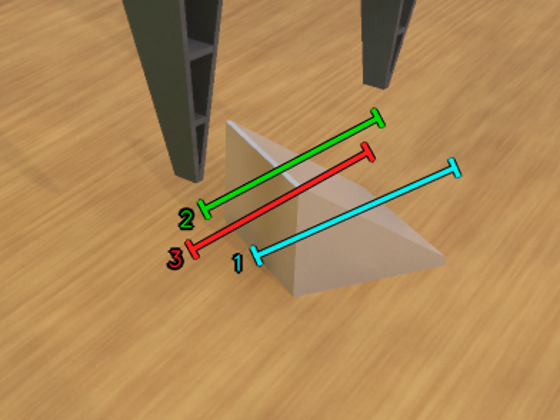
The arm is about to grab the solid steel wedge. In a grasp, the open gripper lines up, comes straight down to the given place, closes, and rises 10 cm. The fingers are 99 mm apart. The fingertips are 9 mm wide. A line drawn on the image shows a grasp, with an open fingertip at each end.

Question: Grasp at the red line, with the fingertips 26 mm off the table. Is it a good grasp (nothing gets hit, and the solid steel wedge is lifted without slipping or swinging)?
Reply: No
